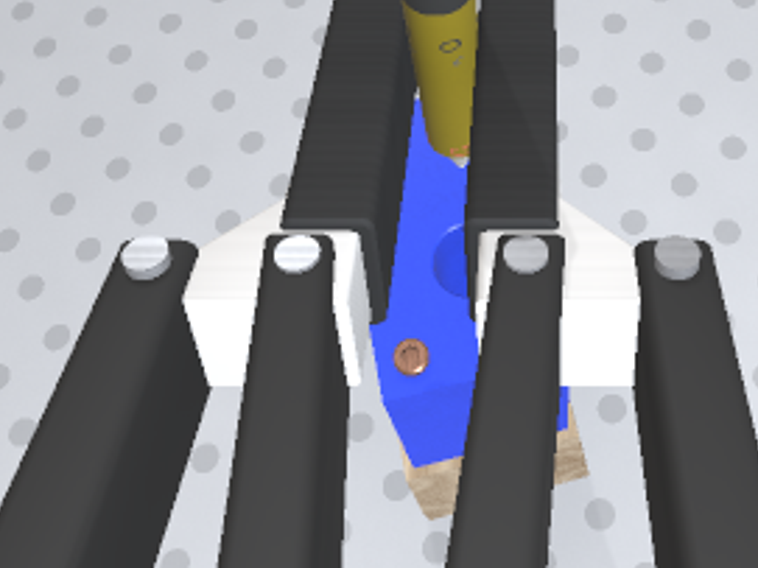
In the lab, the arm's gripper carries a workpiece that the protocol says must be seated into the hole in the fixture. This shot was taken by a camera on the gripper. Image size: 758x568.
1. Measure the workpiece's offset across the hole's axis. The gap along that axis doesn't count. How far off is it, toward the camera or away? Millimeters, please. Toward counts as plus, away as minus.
-12.9 mm

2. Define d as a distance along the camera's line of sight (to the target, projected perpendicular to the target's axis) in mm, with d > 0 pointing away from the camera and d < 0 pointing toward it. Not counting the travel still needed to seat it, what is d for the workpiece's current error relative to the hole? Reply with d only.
12.9
